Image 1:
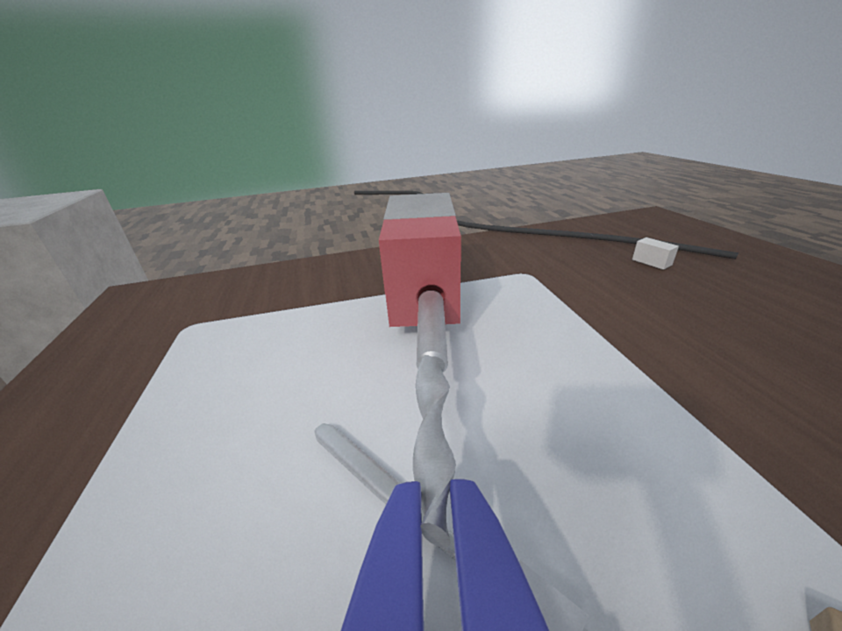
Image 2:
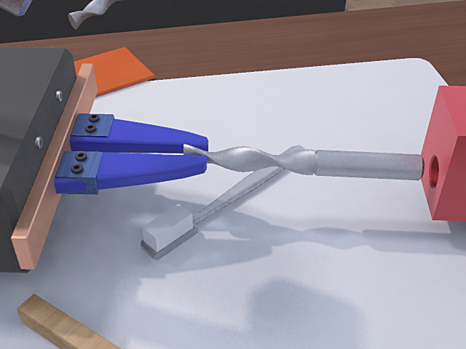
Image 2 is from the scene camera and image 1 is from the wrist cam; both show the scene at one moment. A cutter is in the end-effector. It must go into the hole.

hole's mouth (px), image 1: [431, 298]
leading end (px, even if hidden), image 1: [430, 300]
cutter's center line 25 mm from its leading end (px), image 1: [431, 330]
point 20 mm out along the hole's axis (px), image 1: [432, 320]
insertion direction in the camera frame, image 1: [-0.01, -0.53, 0.85]
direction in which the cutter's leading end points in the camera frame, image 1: [0.01, -0.53, 0.85]
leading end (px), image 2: [421, 167]
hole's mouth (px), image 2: [433, 171]
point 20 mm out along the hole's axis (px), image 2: [388, 170]
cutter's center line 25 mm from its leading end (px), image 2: [364, 164]
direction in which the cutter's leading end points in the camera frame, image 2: [1.00, 0.05, -0.04]
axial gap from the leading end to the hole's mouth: 6 mm
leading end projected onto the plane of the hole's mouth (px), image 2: [434, 168]
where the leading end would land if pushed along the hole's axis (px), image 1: [430, 294]

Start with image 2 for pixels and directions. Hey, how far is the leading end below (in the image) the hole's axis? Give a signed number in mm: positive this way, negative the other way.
-2

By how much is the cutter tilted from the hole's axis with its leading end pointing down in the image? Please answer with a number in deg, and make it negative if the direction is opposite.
1
